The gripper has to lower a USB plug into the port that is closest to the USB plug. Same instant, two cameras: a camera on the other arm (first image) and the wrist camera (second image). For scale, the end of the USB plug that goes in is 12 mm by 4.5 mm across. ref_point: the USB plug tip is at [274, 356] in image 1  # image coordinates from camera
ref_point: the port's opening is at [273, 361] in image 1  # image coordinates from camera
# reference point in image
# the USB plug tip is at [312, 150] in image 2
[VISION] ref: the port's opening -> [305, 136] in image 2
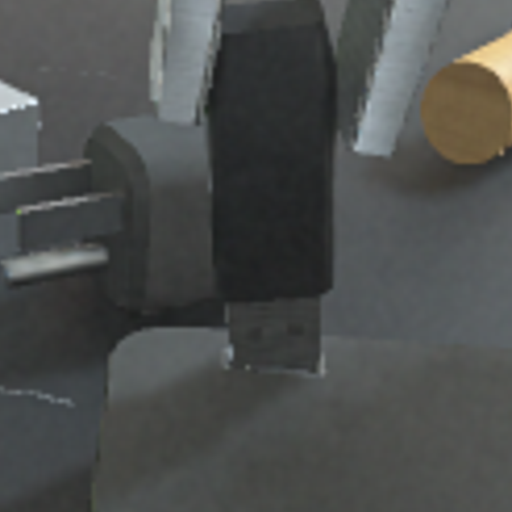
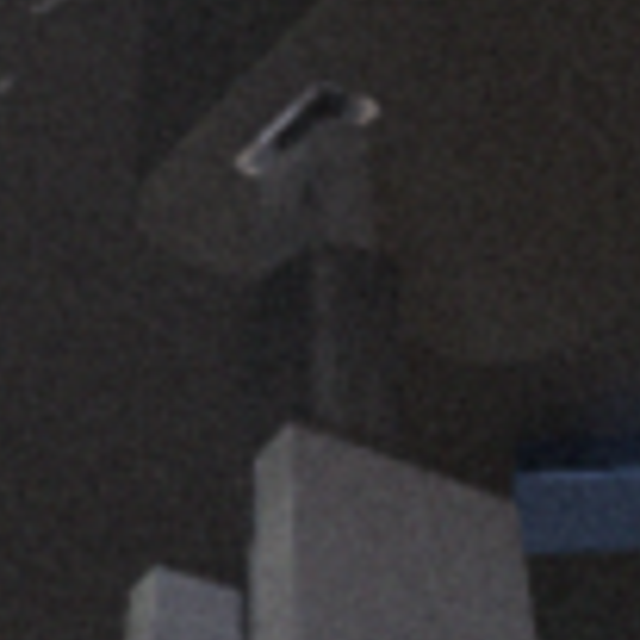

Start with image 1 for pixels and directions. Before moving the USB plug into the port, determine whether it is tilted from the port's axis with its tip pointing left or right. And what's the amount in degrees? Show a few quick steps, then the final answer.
Tip at [274, 356]
30 mm back along its center line: [270, 154]
If it were straight, that would be at [304, 142]
The difference has a component of 31.6 px left
At about 8.34 px/mm, that's 31.6 / 8.34 = 3.8 mm
Its tail end leans asin(3.8 / 30) = 7° that way, so its tip points right
Answer: right, 7°
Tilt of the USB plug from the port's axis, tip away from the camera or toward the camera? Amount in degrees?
away, 7°
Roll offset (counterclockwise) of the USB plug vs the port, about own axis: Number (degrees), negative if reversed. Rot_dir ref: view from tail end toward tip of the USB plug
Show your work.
Across its tip, its midline runs from [230, 360] to [319, 352]
Matched to the port, that would run from [230, 359] to [319, 354]
So it's rolled about 4° counterclockwise
Answer: 4
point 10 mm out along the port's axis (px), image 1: [283, 295]
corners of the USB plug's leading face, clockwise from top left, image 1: [229, 350], [317, 342], [321, 363], [231, 370]
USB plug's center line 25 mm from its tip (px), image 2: [319, 425]
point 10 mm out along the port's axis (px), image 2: [306, 232]
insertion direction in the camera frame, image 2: [-0.01, -0.89, 0.45]
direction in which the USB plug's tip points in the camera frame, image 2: [-0.02, -0.96, 0.29]
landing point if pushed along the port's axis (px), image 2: [312, 139]
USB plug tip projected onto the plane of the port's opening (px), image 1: [273, 364]
